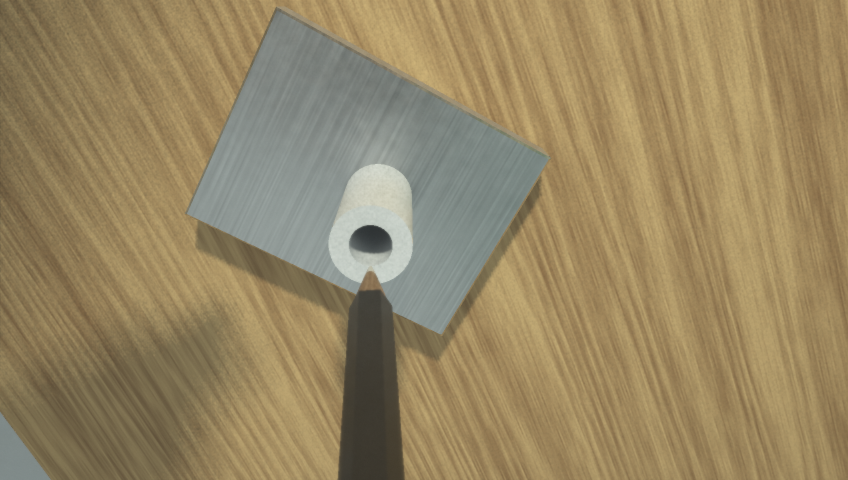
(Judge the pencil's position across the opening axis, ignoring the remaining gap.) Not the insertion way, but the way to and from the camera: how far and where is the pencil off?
5.6 mm too far from the camera
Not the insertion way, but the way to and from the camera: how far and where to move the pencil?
5.6 mm closer to the camera
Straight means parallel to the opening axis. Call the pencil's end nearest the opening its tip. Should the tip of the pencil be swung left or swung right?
It should be swung right.
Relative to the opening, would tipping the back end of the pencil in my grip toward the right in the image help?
No
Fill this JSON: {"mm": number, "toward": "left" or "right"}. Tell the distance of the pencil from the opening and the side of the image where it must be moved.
{"mm": 0.8, "toward": "left"}
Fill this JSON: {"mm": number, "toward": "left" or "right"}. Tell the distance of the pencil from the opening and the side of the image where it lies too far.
{"mm": 0.8, "toward": "right"}
